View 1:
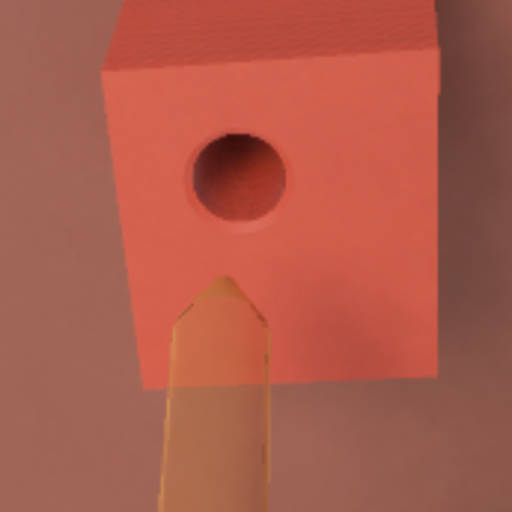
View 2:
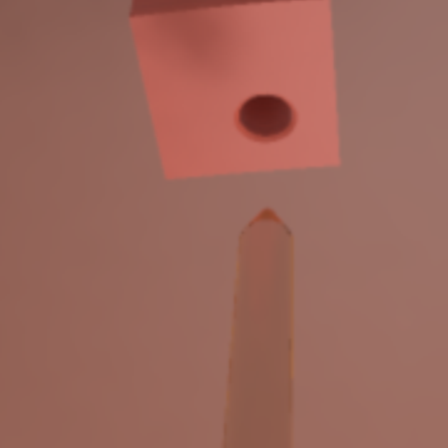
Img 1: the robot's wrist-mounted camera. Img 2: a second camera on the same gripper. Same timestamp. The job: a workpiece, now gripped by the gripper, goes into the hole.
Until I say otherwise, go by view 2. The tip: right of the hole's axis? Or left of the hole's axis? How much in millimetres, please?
Left, 0.1 mm
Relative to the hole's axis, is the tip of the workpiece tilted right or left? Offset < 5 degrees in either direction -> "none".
none
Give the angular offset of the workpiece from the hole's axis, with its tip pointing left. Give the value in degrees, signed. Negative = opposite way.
-2
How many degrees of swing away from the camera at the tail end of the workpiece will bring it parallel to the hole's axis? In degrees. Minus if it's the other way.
7
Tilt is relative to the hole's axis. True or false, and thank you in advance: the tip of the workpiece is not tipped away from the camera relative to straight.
False
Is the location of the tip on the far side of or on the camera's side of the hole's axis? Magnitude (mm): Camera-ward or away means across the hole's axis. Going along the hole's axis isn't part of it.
Far side, 1.5 mm
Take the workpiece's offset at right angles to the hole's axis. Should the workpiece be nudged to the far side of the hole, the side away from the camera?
No
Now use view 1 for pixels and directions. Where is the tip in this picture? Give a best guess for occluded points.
(223,285)
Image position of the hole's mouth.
(238,182)
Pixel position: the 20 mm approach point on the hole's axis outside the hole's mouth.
(228,257)
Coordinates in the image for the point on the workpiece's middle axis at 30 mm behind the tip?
(215,465)
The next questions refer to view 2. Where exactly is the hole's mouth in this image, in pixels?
(265,118)
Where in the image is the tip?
(267,213)
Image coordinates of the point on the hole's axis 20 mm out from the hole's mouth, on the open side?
(267,177)
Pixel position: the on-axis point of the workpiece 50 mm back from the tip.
(259,399)
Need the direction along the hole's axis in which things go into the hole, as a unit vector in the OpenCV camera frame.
[0.00, -0.82, 0.57]
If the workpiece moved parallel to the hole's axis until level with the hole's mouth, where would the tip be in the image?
(265,123)
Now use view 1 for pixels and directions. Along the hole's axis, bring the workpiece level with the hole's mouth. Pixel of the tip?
(239,171)
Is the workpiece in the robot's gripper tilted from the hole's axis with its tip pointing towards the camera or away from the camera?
Towards
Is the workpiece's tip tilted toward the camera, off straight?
Yes.
